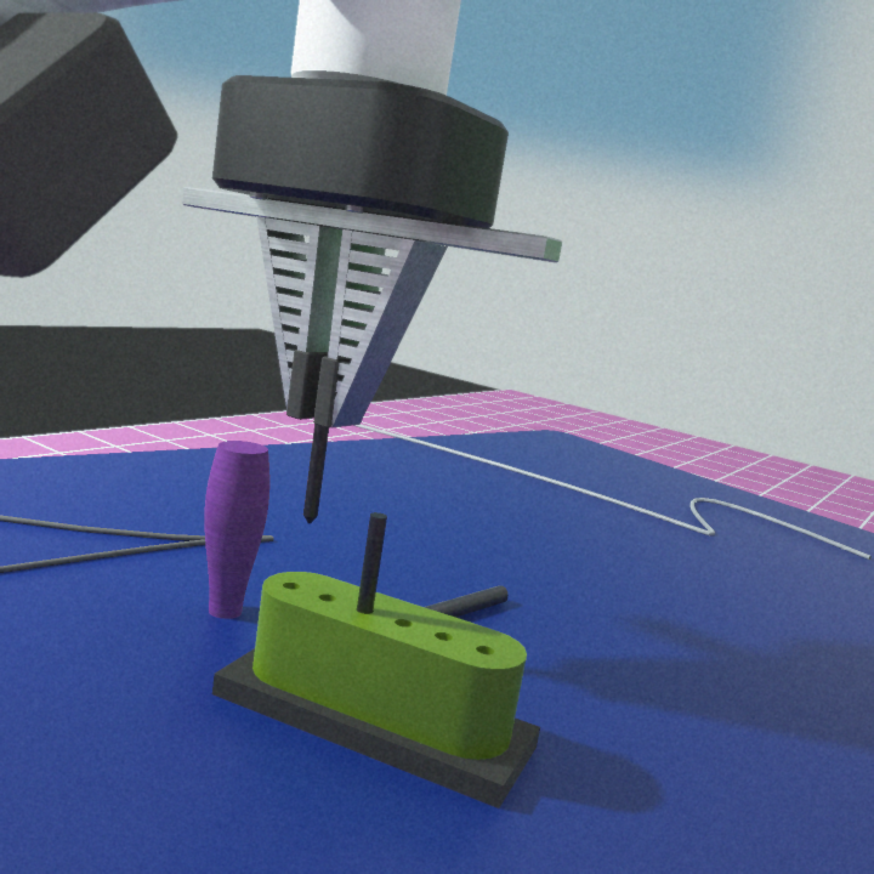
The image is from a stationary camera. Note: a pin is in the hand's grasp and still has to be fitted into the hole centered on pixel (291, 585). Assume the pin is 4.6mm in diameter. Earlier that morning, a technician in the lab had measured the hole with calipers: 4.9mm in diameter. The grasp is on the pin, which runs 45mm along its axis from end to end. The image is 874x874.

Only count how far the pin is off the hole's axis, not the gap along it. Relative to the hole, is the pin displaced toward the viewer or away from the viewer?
Away from the viewer

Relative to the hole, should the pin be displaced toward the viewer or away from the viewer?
Toward the viewer

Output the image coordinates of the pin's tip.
[309, 523]

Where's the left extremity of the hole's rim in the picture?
[282, 584]

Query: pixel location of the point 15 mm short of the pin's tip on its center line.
[315, 477]

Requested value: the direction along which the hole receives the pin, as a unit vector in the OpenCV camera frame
[-0.15, 0.97, 0.21]

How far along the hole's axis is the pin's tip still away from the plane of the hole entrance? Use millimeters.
8.8 mm

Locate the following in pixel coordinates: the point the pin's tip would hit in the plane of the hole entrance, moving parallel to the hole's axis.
[305, 549]
